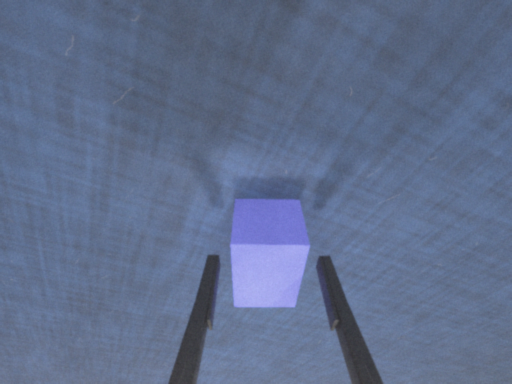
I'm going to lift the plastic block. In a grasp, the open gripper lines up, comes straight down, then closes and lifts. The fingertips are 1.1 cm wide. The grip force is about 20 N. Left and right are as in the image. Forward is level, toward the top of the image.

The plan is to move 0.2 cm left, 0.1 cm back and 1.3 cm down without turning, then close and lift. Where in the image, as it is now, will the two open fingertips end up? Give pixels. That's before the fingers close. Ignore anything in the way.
(218, 244) and (309, 244)

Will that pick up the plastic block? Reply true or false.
true

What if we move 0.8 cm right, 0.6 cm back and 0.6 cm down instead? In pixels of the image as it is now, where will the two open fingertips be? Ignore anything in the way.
(235, 257) and (327, 258)

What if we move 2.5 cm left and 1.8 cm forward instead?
(171, 239) and (276, 240)

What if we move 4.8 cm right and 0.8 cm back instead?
(300, 268) and (394, 268)

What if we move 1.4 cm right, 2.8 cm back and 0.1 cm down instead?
(246, 285) and (331, 285)

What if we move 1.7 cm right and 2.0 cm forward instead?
(249, 237) and (354, 238)
